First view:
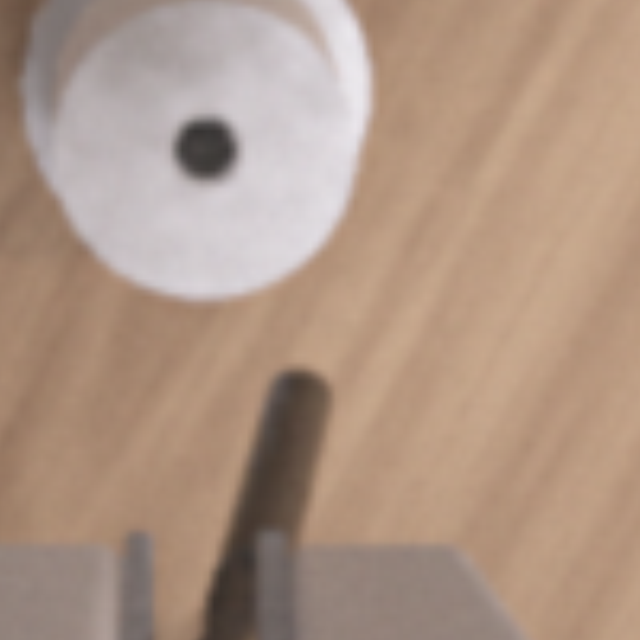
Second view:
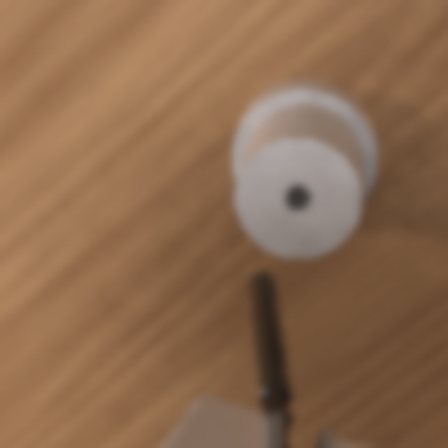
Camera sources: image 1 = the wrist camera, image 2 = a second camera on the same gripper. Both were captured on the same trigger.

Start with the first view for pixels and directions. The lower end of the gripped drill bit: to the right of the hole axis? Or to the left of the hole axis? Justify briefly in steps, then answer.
Leading end at (299, 398), hole at (204, 150)
Gap along the axis ≈ 41.0 mm
Pushed straight in, it lands at (261, 205)
Its miss has a component of 56.3 px right
Scale that way ≈ 16.73 px/mm
Offset = 56.3 / 16.73 = 3.4 mm
Answer: right
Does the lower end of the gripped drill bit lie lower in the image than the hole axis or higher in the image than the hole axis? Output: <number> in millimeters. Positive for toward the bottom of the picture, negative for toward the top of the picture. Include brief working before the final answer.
Leading end at (299, 398), hole at (204, 150)
Gap along the axis ≈ 41.0 mm
Pushed straight in, it lands at (261, 205)
Its miss has a component of 55.4 px toward the bottom of the picture
Scale that way ≈ 16.41 px/mm
Offset = 55.4 / 16.41 = 3.4 mm
Answer: +3.4
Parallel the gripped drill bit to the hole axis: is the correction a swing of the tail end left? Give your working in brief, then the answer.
Leading end at (299, 398)
30 mm back along its center line: (245, 603)
If it were straight, that would be at (339, 598)
The difference has a component of 93.0 px left
At about 23.73 px/mm, that's 93.0 / 23.73 = 3.9 mm
Its tail end leans asin(3.9 / 30) = 7° that way, so its leading end points right
Answer: no
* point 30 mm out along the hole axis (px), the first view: (223, 277)
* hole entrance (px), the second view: (298, 199)
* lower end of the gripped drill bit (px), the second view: (262, 283)
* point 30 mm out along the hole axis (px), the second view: (285, 281)
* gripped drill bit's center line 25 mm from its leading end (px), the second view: (274, 384)
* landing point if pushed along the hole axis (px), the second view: (284, 170)
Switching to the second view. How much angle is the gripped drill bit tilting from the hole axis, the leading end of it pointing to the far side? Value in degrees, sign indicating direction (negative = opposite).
-1
